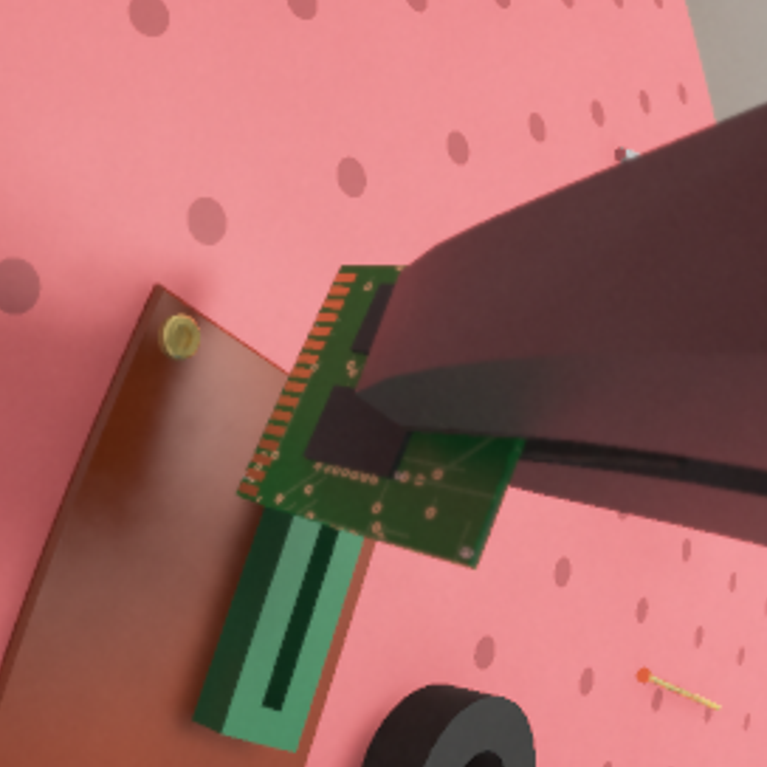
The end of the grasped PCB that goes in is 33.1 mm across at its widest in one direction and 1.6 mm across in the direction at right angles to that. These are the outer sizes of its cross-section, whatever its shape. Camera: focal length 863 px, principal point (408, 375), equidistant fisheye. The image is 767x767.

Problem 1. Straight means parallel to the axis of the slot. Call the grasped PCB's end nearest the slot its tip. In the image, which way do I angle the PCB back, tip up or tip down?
Tip down

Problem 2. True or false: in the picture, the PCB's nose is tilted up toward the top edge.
True

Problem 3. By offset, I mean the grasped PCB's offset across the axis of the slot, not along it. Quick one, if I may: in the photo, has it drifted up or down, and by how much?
Up, 28.6 mm

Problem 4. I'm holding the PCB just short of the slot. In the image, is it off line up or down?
up

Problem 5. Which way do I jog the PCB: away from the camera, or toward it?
away

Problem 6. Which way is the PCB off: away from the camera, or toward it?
toward
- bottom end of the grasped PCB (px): (292, 377)
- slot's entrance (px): (309, 592)
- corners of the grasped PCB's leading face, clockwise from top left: (339, 264), (347, 271), (243, 498), (234, 493)
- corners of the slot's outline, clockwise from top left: (337, 473), (355, 484), (281, 712), (261, 706)
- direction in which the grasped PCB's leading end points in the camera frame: [-0.74, -0.09, 0.67]
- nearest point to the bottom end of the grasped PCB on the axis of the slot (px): (347, 600)
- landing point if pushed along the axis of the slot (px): (254, 380)
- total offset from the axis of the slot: 0.0315 m
